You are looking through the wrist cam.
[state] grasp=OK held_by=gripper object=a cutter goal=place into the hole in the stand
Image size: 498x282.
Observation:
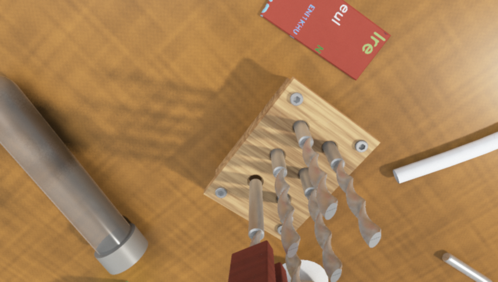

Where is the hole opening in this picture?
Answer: (255, 181)
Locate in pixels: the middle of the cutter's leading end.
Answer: (255, 183)
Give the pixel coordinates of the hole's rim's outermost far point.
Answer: (255, 187)
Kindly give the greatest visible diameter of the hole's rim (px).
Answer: 14
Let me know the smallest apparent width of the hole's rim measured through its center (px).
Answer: 12
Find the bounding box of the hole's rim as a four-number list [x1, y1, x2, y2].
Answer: [248, 175, 262, 187]
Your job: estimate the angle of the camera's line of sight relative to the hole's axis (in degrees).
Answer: 31
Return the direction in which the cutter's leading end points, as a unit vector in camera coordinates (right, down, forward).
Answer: [0.01, -0.40, 0.91]
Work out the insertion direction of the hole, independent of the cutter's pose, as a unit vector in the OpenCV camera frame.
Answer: [0.00, -0.41, 0.91]
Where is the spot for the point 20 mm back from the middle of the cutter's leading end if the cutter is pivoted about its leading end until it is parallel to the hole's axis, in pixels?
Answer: (256, 212)
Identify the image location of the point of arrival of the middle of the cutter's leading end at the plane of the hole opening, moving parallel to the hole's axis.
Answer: (255, 181)
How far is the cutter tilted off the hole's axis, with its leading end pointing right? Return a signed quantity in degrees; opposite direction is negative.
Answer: 0
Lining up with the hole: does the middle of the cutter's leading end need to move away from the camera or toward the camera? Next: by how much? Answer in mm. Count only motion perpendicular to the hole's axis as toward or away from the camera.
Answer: 0 mm
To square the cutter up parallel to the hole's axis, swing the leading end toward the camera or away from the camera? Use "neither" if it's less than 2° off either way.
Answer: neither
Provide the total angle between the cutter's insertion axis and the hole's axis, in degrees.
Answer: 0
